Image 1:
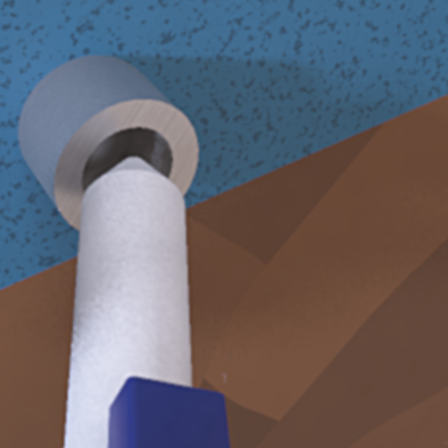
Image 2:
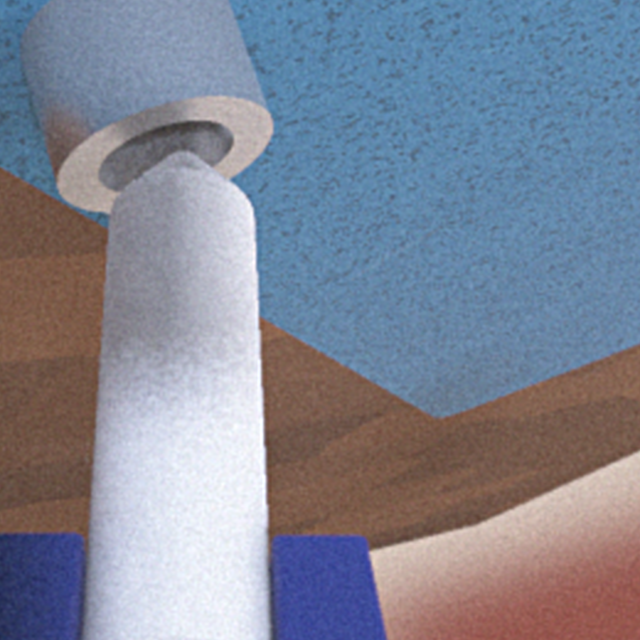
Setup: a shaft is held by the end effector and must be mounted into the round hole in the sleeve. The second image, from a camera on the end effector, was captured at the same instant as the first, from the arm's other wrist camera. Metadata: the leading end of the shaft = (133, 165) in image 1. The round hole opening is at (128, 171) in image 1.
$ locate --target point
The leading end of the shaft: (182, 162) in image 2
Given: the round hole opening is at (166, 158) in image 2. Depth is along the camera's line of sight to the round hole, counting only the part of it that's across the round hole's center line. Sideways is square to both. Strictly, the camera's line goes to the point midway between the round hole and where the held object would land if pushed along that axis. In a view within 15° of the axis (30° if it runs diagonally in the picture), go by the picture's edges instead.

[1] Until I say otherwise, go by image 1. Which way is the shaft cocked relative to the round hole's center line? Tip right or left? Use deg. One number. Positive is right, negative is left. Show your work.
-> Tip at (133, 165)
30 mm back along its center line: (131, 297)
If it were straight, that would be at (214, 260)
The difference has a component of 87.4 px left
At about 6.49 px/mm, that's 87.4 / 6.49 = 13.5 mm
Its tail end leans asin(13.5 / 30) = 27° that way, so its tip points right
=> 27
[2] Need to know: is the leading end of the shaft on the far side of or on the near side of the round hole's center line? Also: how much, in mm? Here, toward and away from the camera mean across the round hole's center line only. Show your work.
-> Image 1: tip at (133, 165), round hole at (128, 171)
Image 2: tip at (182, 162), round hole at (166, 158)
Let g be the gap along the axis, d the offset away from image 1's camera, and s the offset to the right in image 1
s ≈ 1.5 mm
In image 1 it looks -0.2 mm out along the axis: 0.63 g + 0.77 d - 0.01 s = -0.2
In image 2 it looks 1.2 mm out along the axis: 0.9 g + 0.27 d + 0.34 s = 1.2
Solving: g = 1.1 mm, d = -1.1 mm
=> Near side, 1.1 mm
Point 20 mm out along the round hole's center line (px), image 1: (178, 231)
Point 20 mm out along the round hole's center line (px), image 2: (213, 301)
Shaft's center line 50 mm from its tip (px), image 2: (178, 505)
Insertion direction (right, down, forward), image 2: [-0.29, -0.90, 0.33]
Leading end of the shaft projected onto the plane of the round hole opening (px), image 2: (180, 155)
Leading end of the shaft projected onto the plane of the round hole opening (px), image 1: (131, 162)
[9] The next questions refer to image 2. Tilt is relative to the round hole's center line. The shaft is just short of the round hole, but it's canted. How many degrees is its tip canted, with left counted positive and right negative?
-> -13°
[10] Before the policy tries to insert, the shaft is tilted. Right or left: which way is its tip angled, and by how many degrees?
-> Right, 13 degrees
